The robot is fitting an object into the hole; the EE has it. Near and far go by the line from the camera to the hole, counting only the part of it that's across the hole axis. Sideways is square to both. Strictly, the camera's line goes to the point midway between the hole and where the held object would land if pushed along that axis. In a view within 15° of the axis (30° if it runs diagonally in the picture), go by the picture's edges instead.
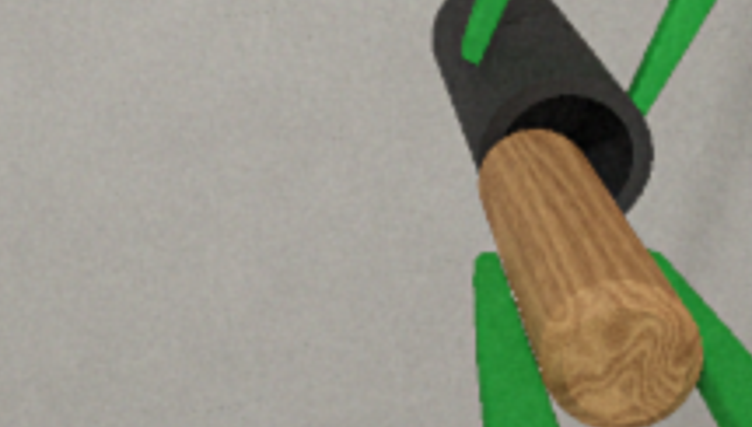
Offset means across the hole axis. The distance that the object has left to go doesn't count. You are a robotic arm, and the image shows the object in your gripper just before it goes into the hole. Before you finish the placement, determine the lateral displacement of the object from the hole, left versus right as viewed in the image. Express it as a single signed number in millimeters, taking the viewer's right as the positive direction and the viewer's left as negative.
-5.5 mm

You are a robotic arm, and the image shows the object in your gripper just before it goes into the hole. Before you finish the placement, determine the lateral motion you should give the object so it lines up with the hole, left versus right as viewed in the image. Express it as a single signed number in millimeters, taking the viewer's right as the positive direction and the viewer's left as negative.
+5.5 mm

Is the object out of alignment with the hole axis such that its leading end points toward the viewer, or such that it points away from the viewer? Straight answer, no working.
away
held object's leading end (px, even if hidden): [532, 180]
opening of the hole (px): [565, 158]
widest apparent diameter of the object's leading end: 84 px
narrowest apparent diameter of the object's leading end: 80 px
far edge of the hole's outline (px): [594, 213]
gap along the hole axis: 3.3 mm
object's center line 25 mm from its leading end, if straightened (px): [571, 263]
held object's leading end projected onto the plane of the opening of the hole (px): [528, 171]
